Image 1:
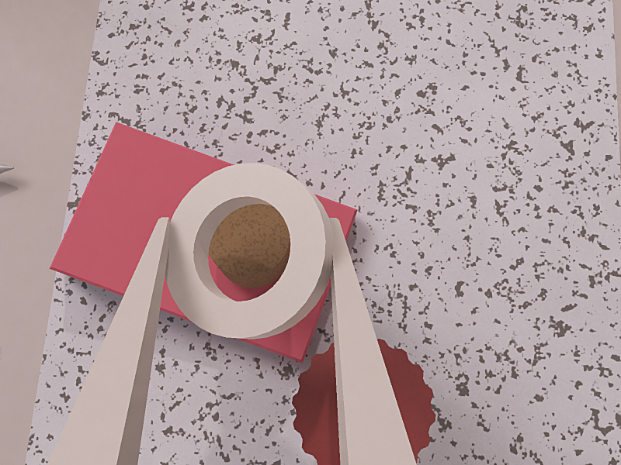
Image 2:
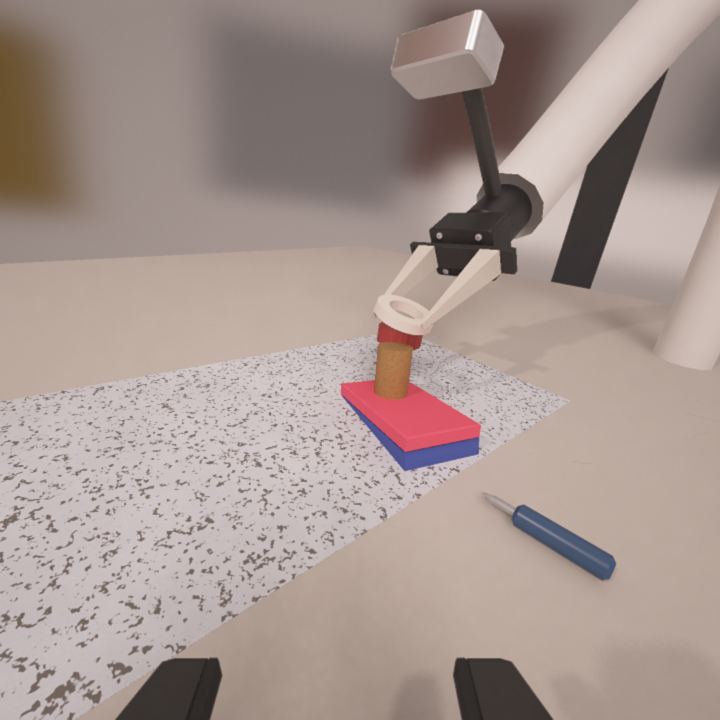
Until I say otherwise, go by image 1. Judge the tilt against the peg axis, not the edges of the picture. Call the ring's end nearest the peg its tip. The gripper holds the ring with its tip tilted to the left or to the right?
The tip is tilted to the right.
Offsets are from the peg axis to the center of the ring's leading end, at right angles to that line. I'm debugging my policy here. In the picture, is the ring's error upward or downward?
Downward
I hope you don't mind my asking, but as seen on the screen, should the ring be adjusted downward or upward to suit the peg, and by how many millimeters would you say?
Upward, 8.6 mm
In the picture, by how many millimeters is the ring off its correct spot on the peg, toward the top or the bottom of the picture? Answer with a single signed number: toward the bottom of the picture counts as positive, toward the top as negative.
+8.6 mm
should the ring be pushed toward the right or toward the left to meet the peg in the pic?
toward the left
